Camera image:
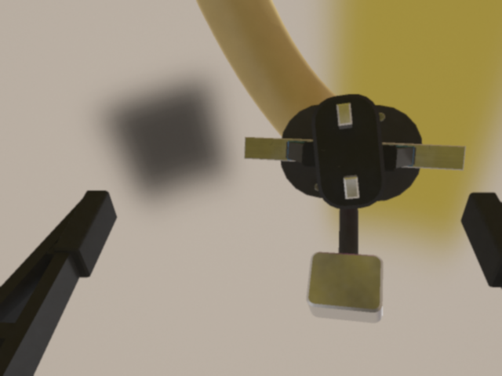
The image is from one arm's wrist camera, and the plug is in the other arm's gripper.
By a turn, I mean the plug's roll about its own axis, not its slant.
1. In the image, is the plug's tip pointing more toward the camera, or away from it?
toward
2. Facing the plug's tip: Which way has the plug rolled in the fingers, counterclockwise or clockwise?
counterclockwise
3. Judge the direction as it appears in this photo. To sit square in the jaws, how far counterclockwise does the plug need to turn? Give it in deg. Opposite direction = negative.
-9
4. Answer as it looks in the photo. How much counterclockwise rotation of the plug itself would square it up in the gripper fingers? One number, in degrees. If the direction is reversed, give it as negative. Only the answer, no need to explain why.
-9
